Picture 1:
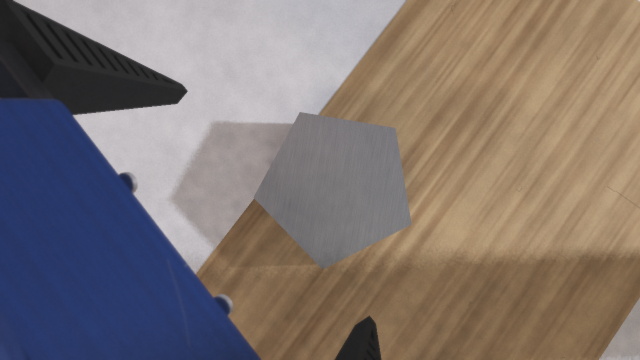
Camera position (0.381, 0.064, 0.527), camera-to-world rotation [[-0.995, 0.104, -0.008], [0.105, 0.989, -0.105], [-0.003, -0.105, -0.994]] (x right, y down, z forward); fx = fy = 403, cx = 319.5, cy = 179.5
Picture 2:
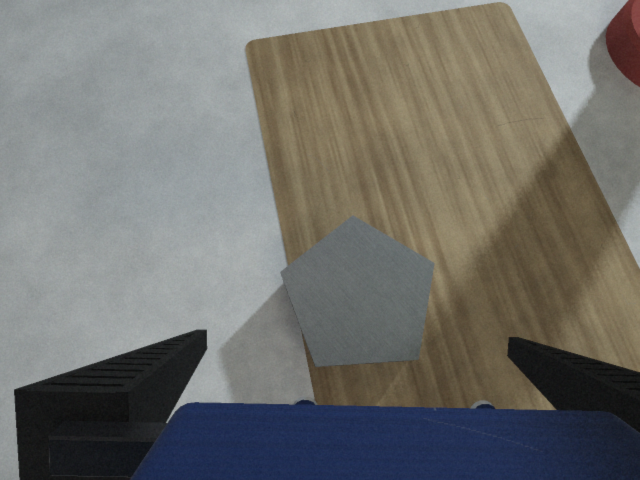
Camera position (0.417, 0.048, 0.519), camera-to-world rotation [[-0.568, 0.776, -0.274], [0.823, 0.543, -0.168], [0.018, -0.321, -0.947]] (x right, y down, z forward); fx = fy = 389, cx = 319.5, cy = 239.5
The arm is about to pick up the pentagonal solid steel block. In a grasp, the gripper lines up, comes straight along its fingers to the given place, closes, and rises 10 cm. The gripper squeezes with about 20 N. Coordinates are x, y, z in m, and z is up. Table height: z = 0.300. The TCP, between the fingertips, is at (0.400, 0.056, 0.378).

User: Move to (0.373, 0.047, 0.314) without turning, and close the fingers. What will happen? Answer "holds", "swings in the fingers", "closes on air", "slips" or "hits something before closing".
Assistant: holds

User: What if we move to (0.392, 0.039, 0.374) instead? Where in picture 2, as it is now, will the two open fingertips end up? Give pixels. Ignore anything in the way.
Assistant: (187, 296) and (470, 304)

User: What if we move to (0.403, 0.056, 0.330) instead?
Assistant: (229, 353) and (456, 358)

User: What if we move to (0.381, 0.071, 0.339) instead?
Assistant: (281, 329) and (514, 335)

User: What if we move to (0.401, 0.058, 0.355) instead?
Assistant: (223, 348) and (484, 354)
